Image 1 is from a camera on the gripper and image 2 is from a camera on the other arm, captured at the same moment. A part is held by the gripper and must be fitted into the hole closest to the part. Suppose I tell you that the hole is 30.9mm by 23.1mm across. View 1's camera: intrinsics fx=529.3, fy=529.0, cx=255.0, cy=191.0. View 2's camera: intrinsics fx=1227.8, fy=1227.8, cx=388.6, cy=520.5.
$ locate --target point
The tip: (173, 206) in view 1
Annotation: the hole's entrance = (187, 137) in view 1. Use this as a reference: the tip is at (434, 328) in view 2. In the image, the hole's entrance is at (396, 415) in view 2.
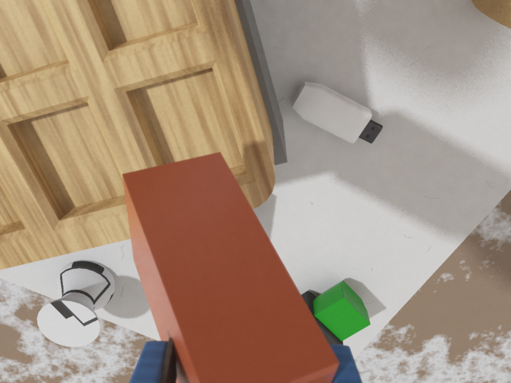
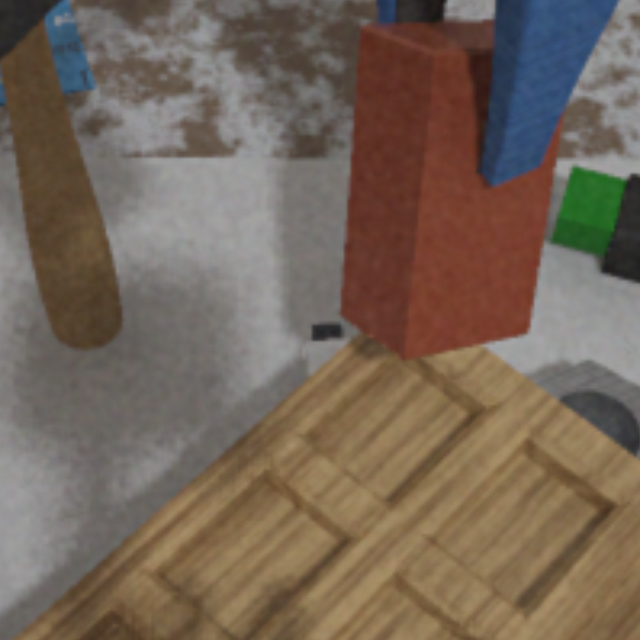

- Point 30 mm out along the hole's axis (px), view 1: (171, 194)
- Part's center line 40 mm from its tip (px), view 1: (242, 365)
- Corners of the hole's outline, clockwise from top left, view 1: (124, 94), (211, 69), (246, 177), (167, 197)
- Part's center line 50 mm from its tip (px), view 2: (466, 44)
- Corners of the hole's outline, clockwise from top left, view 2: (303, 429), (403, 338), (488, 402), (390, 498)
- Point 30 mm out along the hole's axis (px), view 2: (410, 325)
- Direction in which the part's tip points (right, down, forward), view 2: [-0.09, 0.84, 0.53]
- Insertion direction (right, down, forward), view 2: [-0.07, 0.47, 0.88]
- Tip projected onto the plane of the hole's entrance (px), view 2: (420, 405)
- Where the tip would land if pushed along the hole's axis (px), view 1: (187, 156)
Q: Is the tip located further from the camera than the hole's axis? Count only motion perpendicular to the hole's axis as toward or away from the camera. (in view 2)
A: Yes
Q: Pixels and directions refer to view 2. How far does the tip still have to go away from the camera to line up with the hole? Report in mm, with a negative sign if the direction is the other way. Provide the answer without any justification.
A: -3
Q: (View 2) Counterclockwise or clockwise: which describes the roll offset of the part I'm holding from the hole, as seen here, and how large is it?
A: Clockwise, 17°.
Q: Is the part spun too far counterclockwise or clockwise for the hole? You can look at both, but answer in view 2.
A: Clockwise
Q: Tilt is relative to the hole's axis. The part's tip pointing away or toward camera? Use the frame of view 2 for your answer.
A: toward
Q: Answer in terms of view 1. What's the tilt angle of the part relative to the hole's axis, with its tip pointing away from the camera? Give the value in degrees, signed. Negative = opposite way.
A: -10
